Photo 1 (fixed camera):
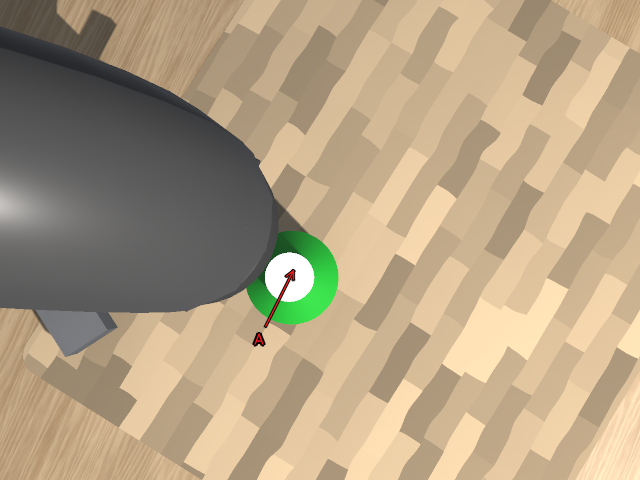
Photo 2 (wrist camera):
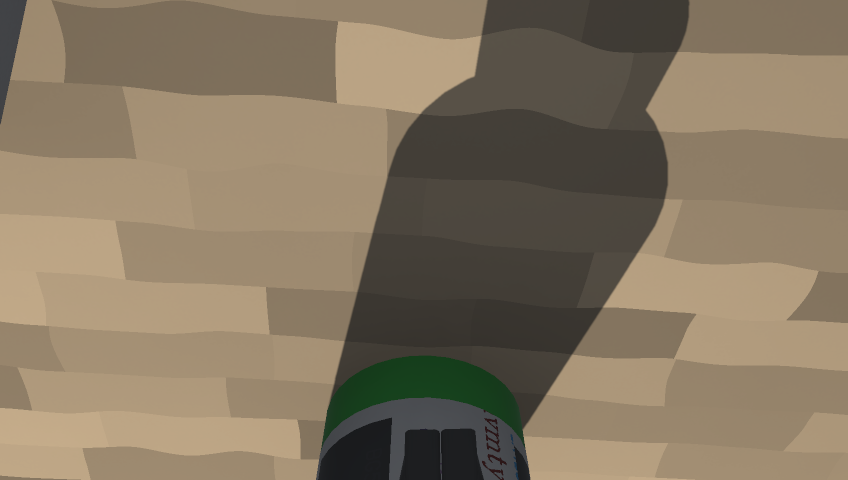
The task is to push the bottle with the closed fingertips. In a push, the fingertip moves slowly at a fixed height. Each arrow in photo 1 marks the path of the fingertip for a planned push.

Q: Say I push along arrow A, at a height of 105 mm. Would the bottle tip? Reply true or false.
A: true
